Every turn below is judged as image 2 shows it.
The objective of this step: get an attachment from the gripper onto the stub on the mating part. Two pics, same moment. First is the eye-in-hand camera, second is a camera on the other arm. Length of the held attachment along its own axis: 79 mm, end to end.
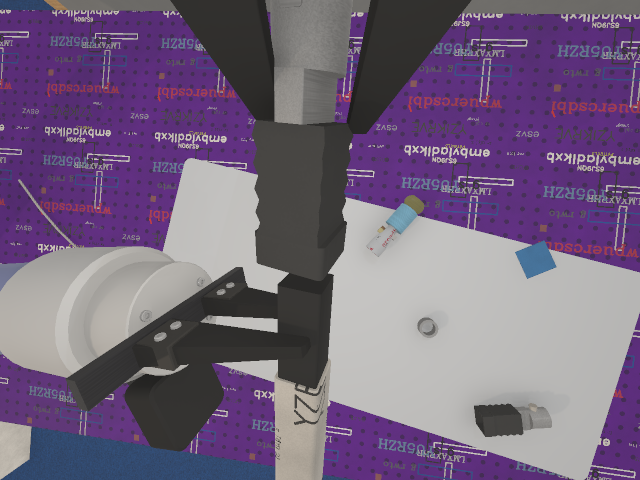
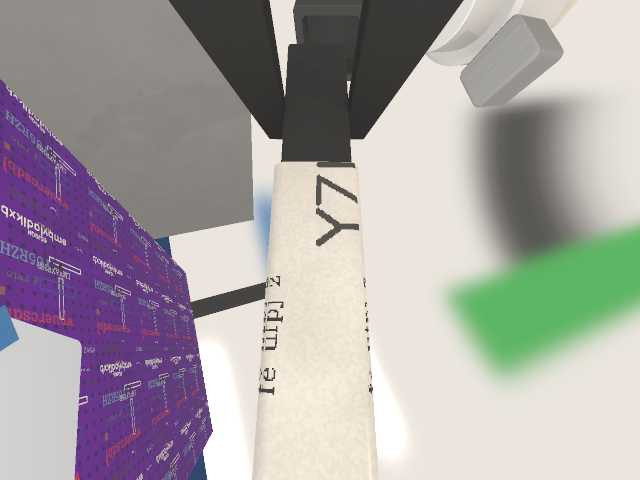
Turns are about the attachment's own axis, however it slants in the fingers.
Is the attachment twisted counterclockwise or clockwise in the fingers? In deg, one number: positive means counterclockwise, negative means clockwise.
23
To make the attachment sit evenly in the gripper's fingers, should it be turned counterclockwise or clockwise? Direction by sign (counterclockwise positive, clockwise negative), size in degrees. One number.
-23
